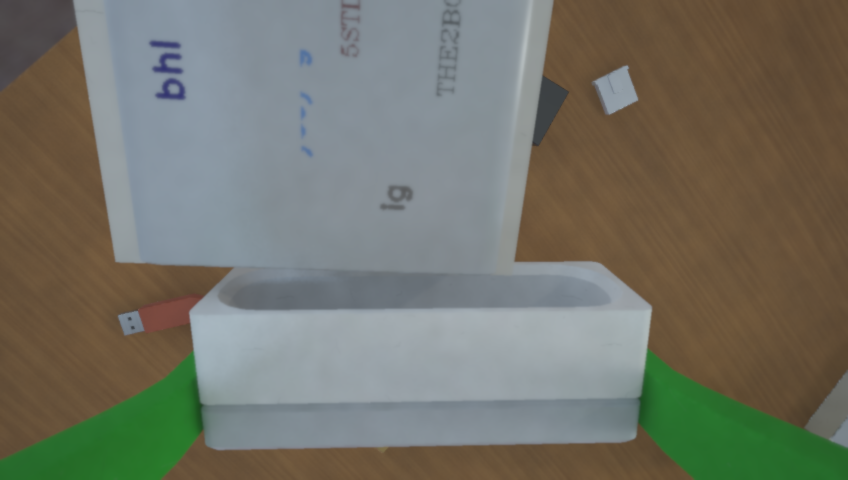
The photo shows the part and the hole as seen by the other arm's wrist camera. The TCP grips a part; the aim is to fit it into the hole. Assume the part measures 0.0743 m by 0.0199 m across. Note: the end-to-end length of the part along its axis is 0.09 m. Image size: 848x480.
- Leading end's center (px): [328, 250]
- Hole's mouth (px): [421, 284]
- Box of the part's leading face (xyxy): [131, 227, 507, 275]
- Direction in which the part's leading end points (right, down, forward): [-0.07, 0.92, 0.37]
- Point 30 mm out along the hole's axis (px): [421, 136]
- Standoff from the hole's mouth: 7.1 mm
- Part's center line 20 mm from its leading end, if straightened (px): [323, 150]
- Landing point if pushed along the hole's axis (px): [329, 283]
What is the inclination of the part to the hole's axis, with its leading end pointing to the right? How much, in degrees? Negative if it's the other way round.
-3.3
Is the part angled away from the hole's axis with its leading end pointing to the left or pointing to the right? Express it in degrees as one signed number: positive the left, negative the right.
+3.3
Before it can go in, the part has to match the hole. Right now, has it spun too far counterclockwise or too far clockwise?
counterclockwise
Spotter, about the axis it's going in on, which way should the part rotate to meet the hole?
Clockwise
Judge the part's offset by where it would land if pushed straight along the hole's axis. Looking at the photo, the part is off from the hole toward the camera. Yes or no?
No
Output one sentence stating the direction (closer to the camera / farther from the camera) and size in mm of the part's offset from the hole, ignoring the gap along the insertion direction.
The part is 2.4 mm farther from the camera.
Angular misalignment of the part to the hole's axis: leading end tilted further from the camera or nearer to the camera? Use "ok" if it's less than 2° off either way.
Further
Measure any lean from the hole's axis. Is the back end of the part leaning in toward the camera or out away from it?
toward
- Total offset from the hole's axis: 19.1 mm
